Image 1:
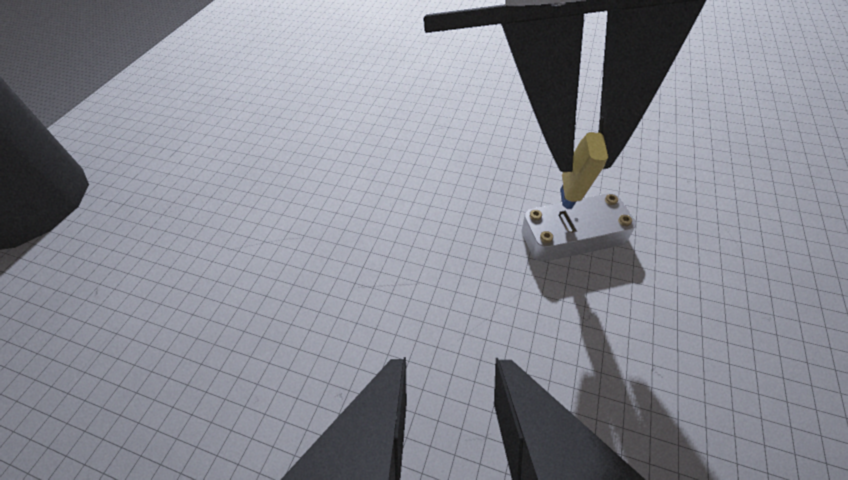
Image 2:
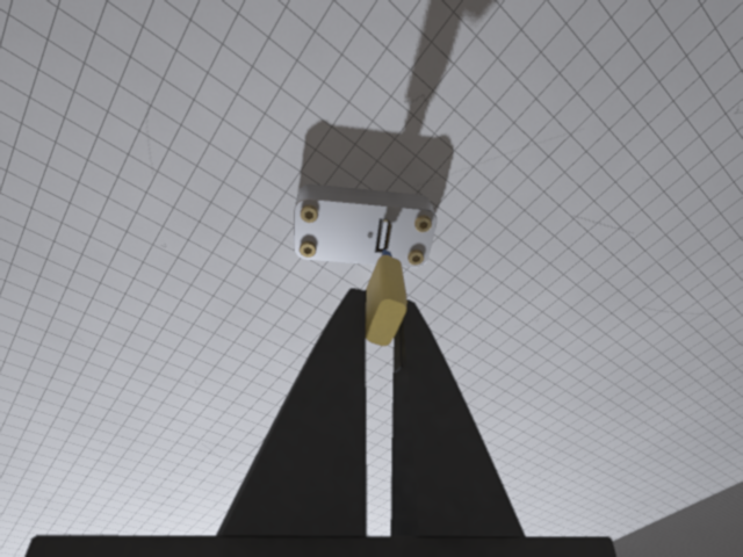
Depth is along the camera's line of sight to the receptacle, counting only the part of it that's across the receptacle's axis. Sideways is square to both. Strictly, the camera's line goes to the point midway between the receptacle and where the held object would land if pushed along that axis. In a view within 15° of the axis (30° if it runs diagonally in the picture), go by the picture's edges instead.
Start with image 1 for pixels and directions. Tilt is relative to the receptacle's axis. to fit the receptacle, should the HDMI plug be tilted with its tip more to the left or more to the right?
right

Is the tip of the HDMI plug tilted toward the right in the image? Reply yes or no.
no

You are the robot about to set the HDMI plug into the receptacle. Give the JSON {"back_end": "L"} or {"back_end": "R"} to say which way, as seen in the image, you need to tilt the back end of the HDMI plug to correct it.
{"back_end": "L"}

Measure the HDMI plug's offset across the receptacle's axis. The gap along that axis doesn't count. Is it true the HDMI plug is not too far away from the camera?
No

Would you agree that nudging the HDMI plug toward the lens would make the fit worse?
No

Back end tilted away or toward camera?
toward

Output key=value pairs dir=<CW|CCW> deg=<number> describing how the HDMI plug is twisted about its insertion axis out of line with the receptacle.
dir=CW deg=14

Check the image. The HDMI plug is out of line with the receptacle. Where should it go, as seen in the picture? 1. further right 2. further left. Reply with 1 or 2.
1

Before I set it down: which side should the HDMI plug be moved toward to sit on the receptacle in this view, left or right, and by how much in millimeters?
Right, 4.1 millimeters

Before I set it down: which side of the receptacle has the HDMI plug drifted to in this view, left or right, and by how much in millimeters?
Left, 4.1 millimeters
